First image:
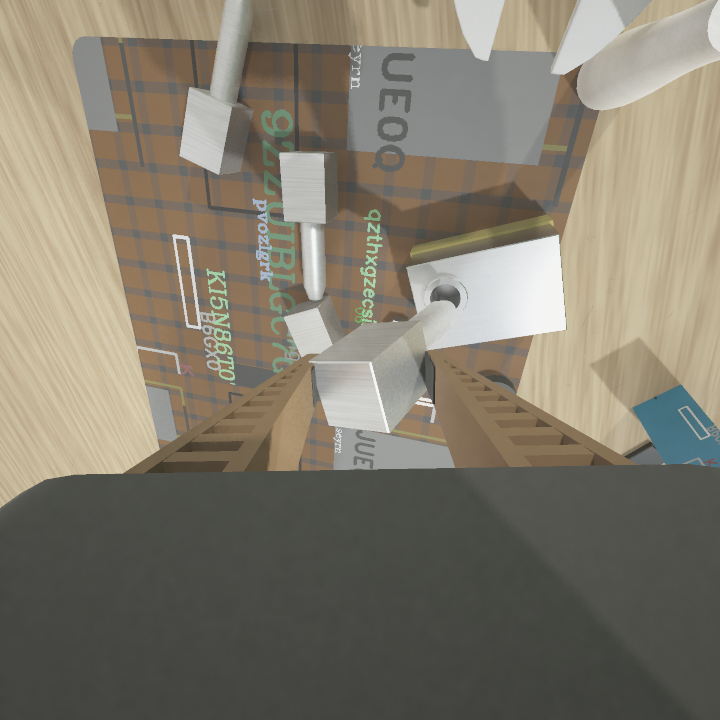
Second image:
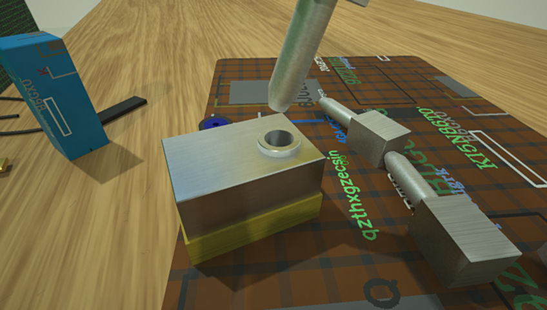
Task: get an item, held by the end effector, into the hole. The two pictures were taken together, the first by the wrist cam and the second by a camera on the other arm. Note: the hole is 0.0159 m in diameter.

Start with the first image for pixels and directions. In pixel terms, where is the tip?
(446, 309)
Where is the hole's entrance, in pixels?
(445, 298)
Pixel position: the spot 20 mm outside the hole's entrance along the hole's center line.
(442, 312)
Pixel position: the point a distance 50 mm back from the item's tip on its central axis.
(399, 351)
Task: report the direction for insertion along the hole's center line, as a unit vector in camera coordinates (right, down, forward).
[0.23, -0.46, 0.86]
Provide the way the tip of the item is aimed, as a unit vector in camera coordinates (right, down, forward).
[0.53, -0.42, 0.73]
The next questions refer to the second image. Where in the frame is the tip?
(277, 107)
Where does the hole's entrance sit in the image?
(279, 138)
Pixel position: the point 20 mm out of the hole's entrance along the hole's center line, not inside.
(280, 104)
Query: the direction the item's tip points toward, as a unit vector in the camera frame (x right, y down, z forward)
[-0.32, 0.78, 0.53]
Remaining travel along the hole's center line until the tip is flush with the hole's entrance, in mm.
19 mm
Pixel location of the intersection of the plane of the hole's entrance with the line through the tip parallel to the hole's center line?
(276, 139)
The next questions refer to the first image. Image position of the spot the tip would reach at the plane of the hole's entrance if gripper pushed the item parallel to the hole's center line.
(448, 296)
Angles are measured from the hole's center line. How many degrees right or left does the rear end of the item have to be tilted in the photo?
18.4° right.
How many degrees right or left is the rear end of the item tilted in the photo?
18.4° left.
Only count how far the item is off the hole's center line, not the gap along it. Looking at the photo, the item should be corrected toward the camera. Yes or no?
No
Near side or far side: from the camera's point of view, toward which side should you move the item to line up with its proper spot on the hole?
Far side
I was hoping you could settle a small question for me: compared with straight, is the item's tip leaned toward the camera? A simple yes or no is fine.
Yes
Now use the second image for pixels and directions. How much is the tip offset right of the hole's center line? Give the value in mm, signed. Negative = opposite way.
-2
